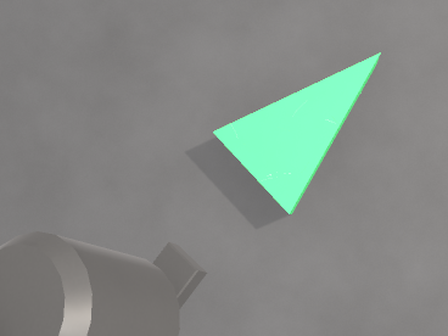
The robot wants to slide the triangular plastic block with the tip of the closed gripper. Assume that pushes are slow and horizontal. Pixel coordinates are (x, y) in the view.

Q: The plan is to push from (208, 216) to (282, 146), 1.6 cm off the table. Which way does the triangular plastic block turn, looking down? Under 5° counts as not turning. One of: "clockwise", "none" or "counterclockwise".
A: none
